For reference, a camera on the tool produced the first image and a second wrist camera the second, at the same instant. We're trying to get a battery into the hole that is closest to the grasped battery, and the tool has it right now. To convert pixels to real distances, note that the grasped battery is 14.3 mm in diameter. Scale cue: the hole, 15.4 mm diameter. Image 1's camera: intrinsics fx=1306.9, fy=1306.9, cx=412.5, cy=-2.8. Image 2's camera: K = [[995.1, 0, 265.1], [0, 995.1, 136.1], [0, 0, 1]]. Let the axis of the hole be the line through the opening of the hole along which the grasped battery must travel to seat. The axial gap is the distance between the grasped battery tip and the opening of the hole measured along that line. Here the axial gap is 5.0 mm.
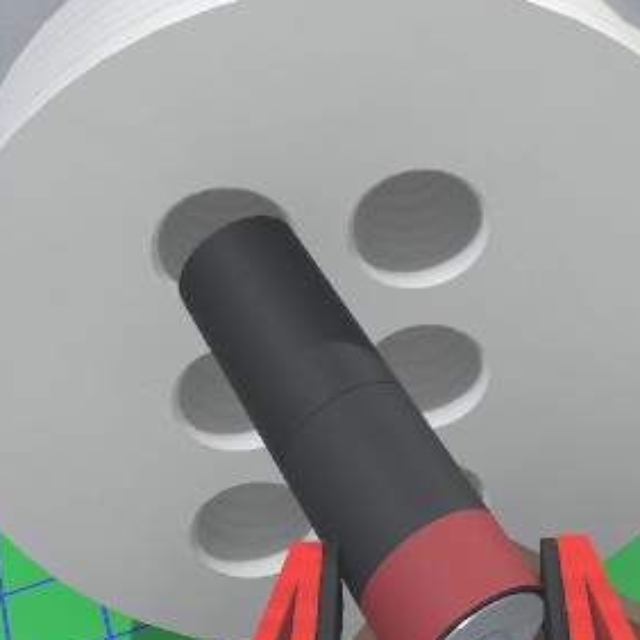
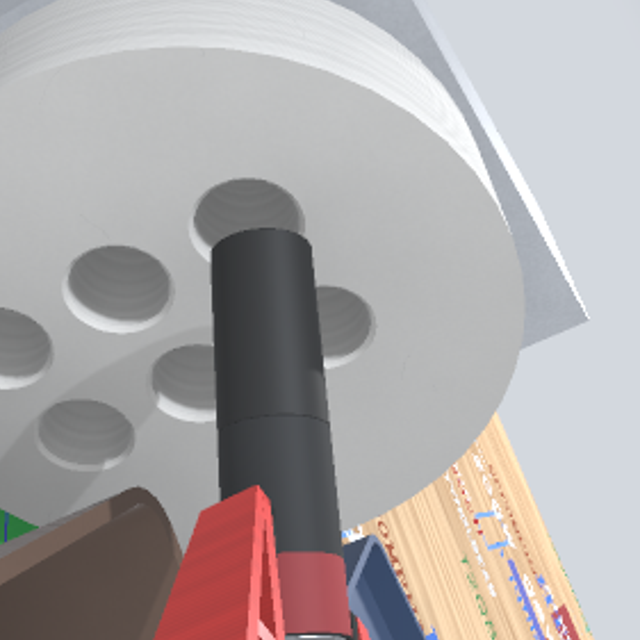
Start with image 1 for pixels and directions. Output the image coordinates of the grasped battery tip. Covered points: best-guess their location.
(237, 264)

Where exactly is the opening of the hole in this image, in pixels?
(225, 248)

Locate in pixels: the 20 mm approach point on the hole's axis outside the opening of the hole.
(225, 367)

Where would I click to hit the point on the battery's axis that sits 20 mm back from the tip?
(320, 394)

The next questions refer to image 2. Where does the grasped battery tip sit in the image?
(260, 250)

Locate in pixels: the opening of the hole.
(246, 227)

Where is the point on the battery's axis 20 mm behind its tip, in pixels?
(270, 388)

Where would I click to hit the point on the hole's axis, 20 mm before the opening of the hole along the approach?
(247, 319)

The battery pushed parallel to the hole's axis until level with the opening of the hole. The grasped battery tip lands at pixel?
(260, 229)

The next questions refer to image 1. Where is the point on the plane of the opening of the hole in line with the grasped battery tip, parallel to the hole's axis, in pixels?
(236, 237)

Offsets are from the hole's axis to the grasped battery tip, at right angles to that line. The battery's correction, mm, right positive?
-1.3 mm

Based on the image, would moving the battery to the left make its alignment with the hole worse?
No

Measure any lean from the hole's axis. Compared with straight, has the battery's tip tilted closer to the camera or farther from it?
Closer to the camera.

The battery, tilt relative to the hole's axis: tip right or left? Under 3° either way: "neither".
left

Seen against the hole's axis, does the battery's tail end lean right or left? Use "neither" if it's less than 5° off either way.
right

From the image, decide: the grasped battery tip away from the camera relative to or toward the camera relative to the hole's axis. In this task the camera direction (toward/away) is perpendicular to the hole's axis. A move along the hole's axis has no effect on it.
toward
